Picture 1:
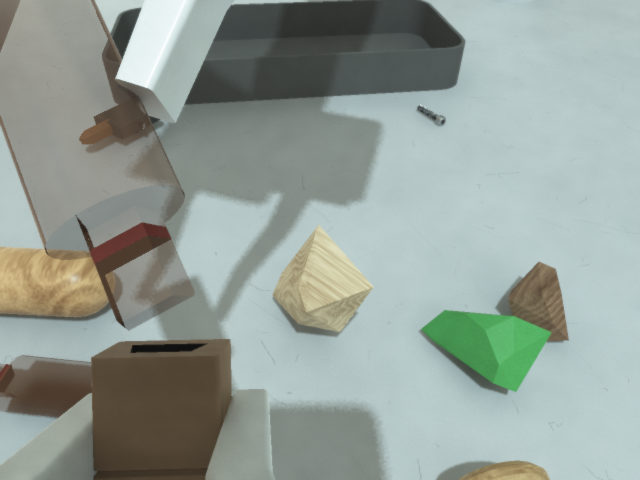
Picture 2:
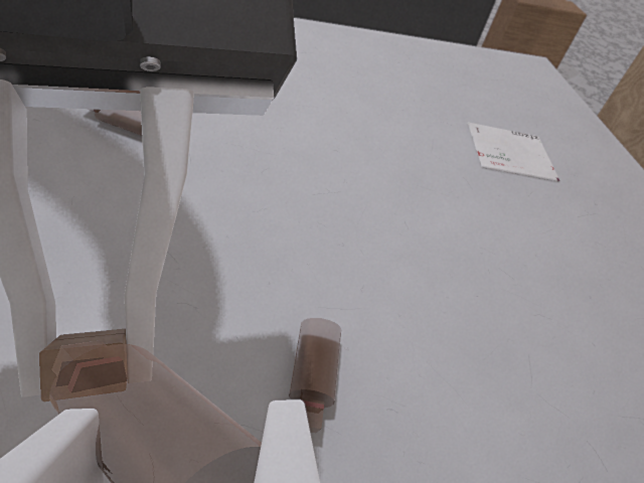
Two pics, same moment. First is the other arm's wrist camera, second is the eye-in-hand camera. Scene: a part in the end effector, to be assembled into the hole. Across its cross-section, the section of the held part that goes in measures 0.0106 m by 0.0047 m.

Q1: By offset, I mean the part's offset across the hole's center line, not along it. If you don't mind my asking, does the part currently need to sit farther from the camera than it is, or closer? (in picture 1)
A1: farther

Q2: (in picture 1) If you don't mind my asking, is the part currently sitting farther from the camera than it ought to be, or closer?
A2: closer

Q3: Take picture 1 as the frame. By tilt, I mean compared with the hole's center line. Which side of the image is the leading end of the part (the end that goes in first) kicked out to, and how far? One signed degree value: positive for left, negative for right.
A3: -19°

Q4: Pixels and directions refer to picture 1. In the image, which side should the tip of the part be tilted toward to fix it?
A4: Left

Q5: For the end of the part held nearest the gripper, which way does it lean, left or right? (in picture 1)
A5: left

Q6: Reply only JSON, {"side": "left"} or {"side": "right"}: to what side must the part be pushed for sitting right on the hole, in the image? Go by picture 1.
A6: {"side": "right"}

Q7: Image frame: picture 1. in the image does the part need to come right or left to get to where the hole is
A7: right

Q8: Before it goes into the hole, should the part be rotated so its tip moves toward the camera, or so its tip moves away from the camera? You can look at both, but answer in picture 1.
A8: It should be rotated so its tip moves away from the camera.

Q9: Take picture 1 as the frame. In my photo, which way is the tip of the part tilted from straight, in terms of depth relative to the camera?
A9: Toward the camera

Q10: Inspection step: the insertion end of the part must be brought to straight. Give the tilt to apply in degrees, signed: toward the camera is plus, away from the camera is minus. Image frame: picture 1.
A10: -25°
